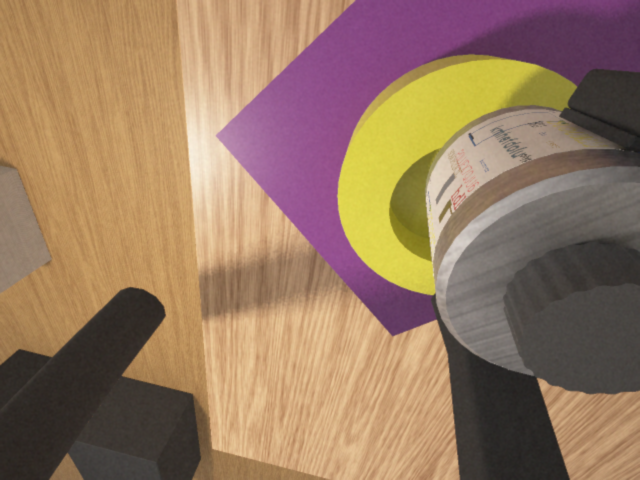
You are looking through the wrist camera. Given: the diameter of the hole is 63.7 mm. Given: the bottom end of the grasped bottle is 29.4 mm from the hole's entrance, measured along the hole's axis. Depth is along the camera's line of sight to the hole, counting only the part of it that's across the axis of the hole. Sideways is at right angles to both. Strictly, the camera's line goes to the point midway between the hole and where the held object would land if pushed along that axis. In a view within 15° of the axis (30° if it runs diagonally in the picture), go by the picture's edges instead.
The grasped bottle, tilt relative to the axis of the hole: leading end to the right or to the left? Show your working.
Leading end at (504, 184)
50 mm back along its center line: (557, 267)
If it were straight, that would be at (572, 268)
The difference has a component of 13.1 px to the left
At about 5.16 px/mm, that's 13.1 / 5.16 = 2.5 mm
Its back end leans asin(2.5 / 50) = 3° that way, so its leading end points to the right
So: right
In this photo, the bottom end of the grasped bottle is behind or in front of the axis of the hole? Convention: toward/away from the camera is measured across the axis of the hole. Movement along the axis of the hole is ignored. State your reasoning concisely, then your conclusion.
Leading end at (504, 184), hole at (457, 209)
Gap along the axis ≈ 29.4 mm
Pushed straight in, it lands at (483, 158)
Its miss has a component of 32.5 px toward the viewer
Scale that way ≈ 1.98 px/mm
Offset = 32.5 / 1.98 = 16.4 mm
So: in front
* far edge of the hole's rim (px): (486, 256)
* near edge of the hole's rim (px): (424, 155)
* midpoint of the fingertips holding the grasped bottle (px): (525, 220)
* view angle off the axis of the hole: 29 deg
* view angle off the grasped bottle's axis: 26 deg
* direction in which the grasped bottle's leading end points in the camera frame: [0.23, -0.52, 0.82]
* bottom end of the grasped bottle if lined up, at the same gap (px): (471, 242)
